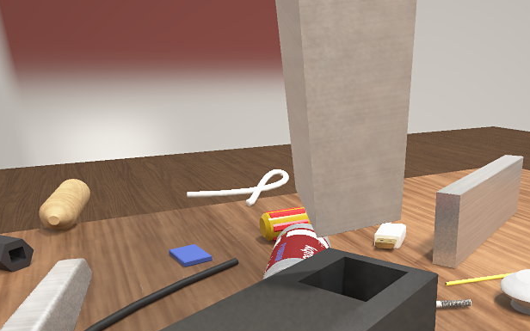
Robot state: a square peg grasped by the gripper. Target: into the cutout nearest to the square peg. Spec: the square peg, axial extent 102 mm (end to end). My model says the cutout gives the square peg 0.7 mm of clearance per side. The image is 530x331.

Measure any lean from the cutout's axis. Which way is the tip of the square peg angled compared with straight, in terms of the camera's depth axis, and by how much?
Away from the camera, 21.1°
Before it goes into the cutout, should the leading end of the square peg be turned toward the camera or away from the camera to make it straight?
toward
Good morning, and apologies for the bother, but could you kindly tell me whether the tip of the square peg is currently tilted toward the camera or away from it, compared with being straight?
Away
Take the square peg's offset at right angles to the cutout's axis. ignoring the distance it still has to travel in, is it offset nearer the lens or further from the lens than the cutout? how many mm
nearer the lens, 4.6 mm
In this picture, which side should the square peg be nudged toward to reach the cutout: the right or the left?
It should be nudged toward the right.
